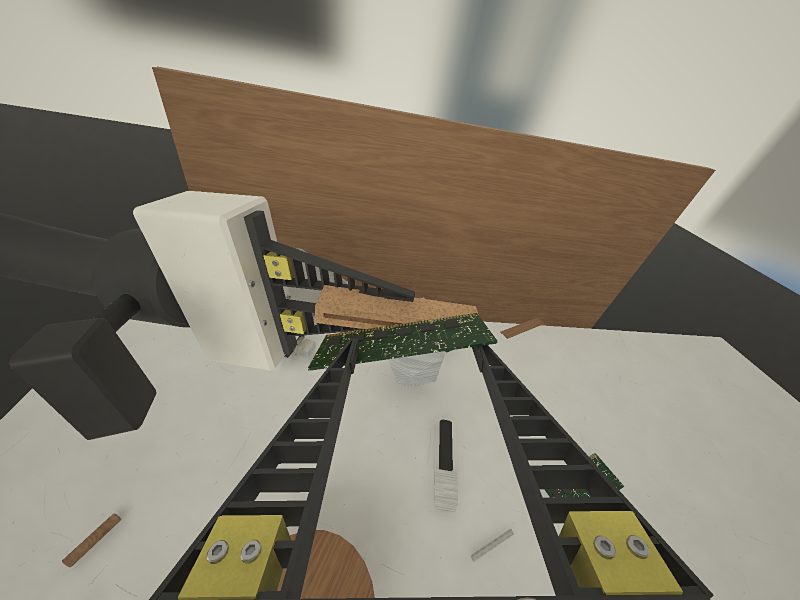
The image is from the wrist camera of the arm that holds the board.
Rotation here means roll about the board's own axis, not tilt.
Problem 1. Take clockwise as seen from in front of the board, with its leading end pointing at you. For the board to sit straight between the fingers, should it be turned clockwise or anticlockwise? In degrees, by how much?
8° anticlockwise
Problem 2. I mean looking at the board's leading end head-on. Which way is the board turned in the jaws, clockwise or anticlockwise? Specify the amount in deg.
8° clockwise
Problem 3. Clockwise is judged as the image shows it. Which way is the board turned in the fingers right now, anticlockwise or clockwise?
anticlockwise
